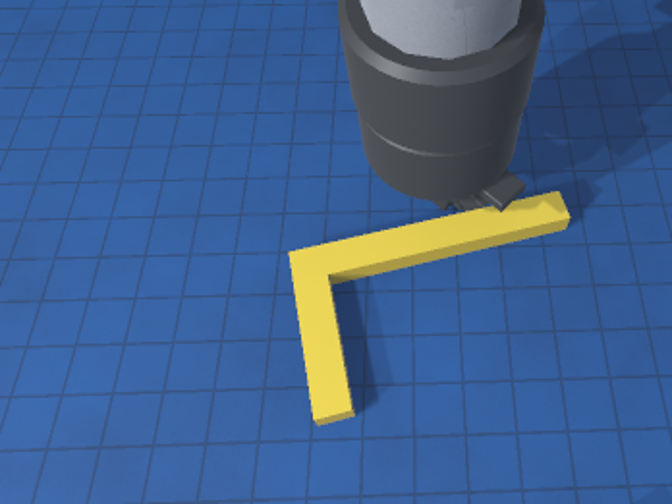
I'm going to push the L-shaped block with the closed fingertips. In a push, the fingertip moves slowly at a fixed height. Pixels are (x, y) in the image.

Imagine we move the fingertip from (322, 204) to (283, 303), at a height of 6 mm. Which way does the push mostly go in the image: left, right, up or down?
down

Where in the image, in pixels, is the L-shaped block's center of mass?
(400, 271)

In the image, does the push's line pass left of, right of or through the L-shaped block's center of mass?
Left of it

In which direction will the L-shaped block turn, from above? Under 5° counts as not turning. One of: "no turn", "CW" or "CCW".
CCW
